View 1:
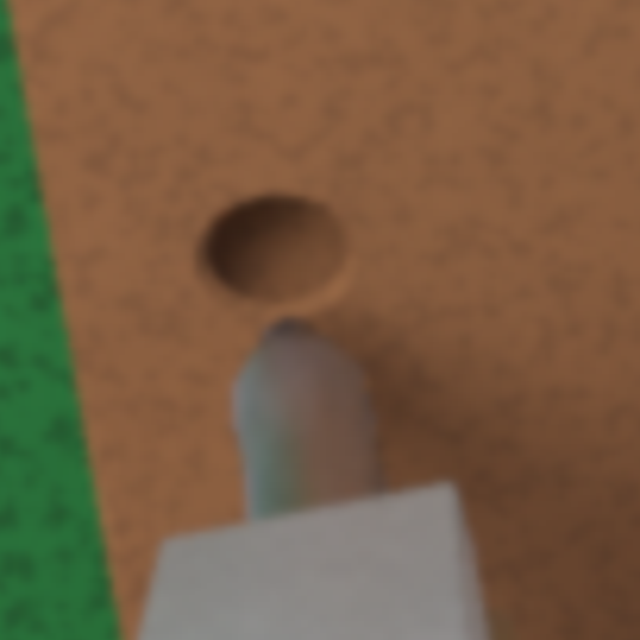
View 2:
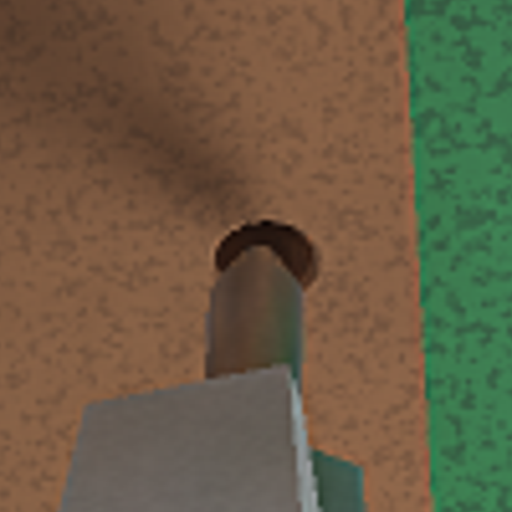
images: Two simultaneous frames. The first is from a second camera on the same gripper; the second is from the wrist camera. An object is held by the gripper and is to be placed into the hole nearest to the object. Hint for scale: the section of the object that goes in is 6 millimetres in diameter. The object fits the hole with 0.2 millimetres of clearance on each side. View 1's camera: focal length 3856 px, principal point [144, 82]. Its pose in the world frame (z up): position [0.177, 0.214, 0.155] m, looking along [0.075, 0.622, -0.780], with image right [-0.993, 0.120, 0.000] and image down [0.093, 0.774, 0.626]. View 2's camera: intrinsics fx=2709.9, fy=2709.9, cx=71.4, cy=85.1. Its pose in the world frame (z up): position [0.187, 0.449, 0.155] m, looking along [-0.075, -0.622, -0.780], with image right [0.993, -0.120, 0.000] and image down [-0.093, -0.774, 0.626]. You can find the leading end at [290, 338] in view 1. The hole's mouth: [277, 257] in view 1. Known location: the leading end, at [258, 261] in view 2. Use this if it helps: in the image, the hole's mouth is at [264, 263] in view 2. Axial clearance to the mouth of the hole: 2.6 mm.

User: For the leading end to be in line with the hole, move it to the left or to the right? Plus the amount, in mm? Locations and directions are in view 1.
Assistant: 0.4 mm left

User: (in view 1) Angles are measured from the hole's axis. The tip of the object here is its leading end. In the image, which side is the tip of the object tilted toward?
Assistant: Left

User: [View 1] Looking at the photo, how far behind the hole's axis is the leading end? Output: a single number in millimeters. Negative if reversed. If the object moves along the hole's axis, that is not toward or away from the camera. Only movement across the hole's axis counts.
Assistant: 2.5

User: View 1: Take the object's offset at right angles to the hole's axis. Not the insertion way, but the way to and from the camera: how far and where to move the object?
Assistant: 2.5 mm closer to the camera
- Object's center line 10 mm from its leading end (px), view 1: [316, 496]
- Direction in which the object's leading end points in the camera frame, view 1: [-0.08, -0.62, 0.78]
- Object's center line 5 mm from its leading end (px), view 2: [256, 314]
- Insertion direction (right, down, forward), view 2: [0.00, -0.63, 0.78]
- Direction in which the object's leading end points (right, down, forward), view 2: [0.08, -0.62, 0.78]
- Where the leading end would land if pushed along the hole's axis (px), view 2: [256, 234]
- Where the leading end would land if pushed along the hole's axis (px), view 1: [288, 299]
